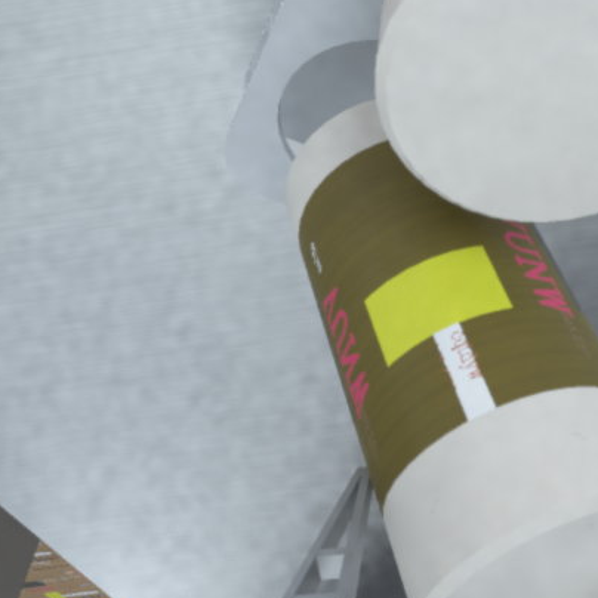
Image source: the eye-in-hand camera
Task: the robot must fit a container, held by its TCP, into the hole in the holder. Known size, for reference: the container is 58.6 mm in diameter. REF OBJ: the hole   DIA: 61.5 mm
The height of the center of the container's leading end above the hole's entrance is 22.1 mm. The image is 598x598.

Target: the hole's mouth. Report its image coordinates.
[382, 131]
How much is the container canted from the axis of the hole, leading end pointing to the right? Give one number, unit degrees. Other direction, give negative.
-19
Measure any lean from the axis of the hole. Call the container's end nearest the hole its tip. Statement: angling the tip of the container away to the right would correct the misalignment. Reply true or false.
true
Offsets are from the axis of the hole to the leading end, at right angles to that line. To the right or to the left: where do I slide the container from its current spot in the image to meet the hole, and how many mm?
To the left, 3 mm
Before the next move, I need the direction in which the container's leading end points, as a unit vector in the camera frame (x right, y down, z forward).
[-0.37, -0.71, 0.60]
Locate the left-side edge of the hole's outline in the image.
[277, 119]
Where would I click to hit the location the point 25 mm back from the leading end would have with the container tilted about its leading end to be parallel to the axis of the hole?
[384, 238]
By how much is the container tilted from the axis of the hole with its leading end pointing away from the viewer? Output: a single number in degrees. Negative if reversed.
0
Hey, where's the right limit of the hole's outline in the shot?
[483, 143]
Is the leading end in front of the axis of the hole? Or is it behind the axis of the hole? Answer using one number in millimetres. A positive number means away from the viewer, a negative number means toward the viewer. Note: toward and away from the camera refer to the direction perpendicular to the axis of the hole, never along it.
-1
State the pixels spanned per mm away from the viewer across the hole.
2.7
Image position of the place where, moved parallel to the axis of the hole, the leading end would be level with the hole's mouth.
[393, 130]
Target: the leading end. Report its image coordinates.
[389, 177]
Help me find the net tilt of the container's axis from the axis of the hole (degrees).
19
